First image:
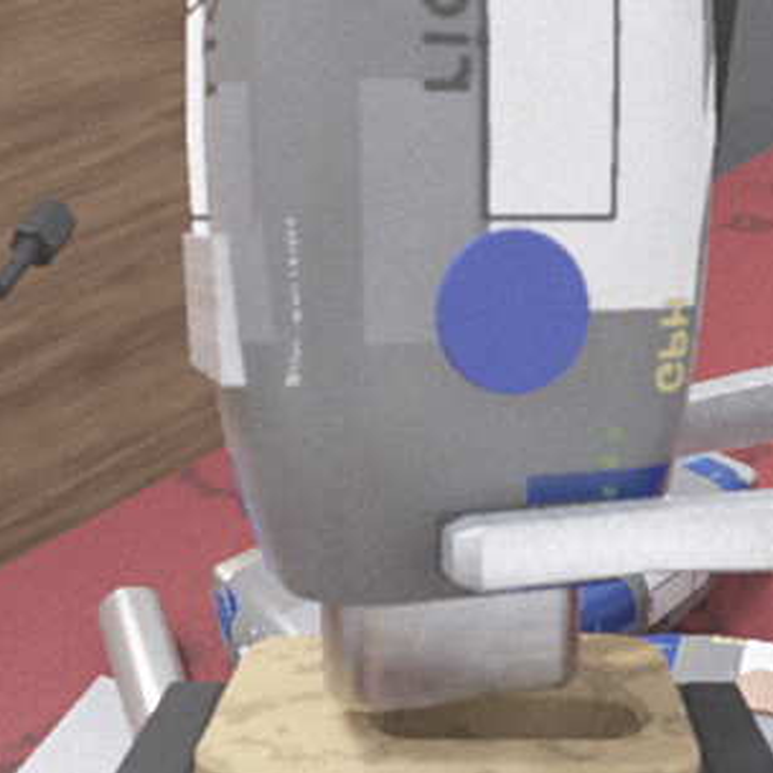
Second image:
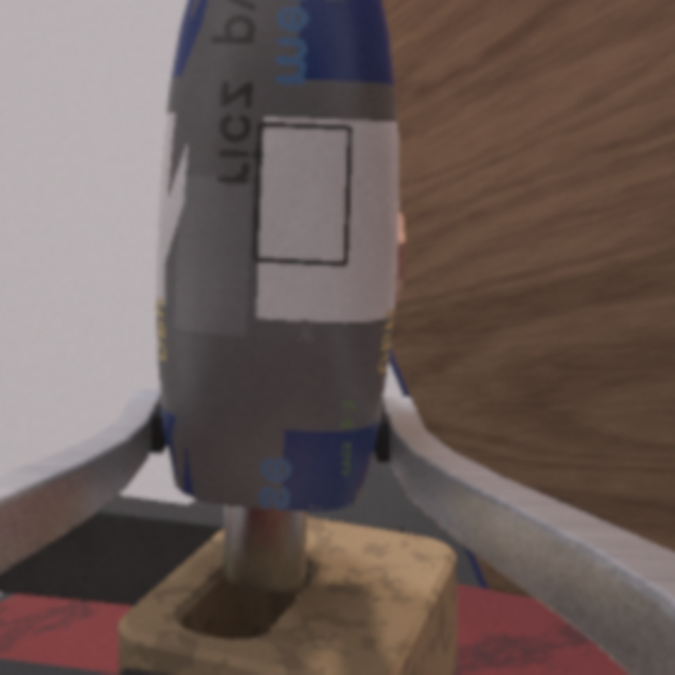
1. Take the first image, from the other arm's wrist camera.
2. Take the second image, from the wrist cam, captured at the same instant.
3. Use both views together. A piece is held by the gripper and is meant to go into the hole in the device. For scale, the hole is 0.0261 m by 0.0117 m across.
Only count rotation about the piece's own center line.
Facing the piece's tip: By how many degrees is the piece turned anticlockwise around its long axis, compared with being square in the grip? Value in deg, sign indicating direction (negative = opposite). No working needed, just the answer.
-0.7
